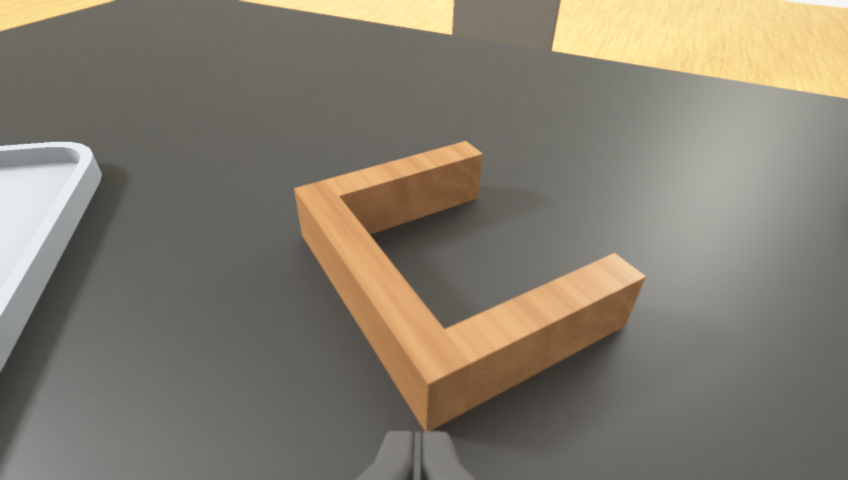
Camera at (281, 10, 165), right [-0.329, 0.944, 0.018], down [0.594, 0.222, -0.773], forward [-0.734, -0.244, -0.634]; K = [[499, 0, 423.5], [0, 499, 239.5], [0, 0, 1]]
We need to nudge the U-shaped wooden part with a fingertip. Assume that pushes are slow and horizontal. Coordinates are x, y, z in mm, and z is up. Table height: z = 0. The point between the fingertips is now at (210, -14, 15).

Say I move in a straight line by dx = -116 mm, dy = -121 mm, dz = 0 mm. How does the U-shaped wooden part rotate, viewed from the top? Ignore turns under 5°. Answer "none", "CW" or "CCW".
none

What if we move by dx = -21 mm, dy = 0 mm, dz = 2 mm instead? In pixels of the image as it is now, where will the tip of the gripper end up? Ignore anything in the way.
(438, 400)

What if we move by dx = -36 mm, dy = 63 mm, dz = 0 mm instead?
(634, 424)

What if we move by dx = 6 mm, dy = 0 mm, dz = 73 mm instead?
(410, 317)

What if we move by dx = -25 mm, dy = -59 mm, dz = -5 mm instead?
(293, 355)

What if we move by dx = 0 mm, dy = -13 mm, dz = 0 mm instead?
(377, 449)
